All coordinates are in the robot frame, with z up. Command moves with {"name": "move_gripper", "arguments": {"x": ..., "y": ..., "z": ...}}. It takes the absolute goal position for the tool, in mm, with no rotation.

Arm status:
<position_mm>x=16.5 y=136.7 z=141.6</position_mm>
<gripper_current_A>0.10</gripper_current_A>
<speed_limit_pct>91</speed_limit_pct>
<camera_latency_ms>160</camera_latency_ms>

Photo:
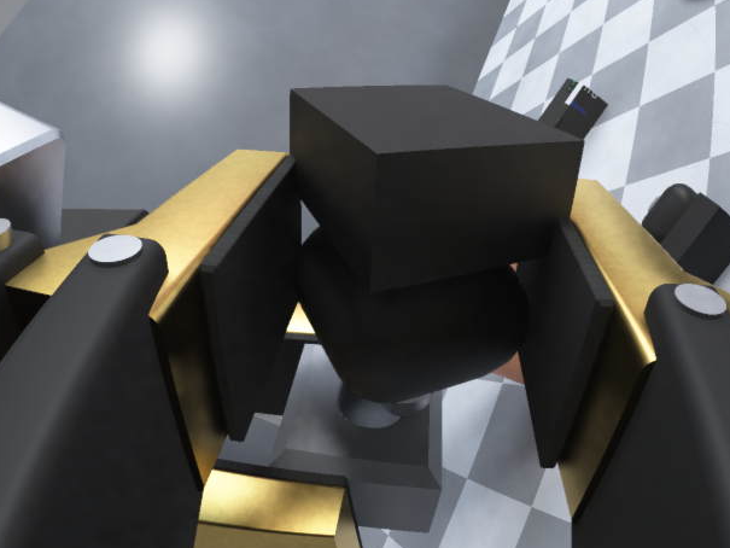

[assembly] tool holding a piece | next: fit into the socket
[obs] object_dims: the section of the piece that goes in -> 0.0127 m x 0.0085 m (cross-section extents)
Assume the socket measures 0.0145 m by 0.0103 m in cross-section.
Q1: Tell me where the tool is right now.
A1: x=16.5 y=136.7 z=141.6
